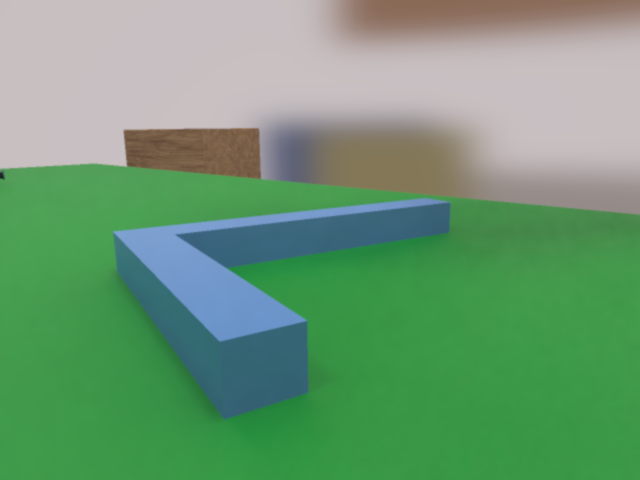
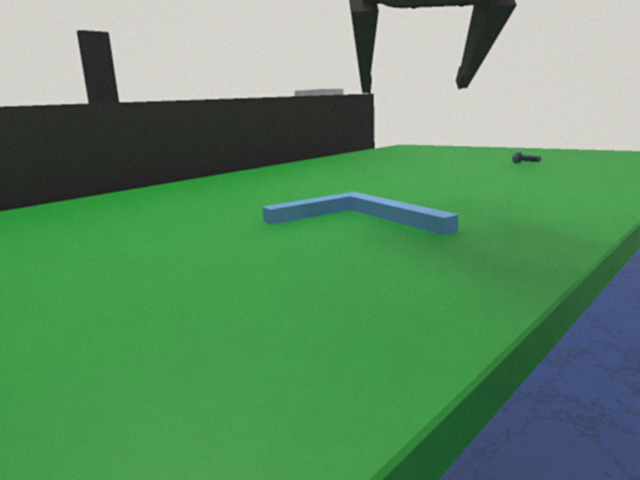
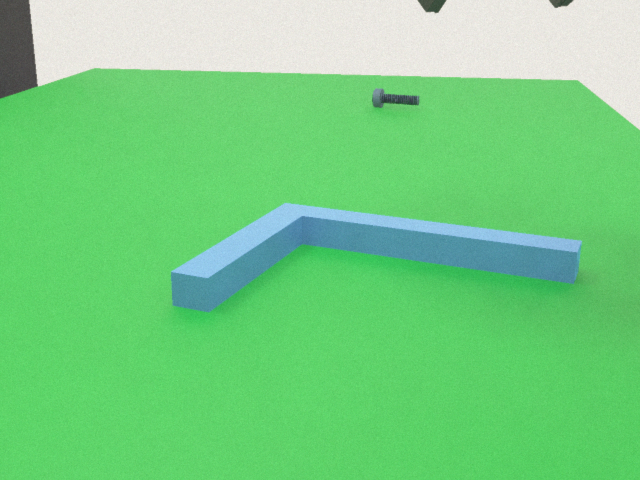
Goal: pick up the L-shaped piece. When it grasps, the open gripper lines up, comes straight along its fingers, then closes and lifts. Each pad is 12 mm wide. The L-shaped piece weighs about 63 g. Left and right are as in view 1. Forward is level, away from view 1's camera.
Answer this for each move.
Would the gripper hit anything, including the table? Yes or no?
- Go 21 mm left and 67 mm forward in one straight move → No
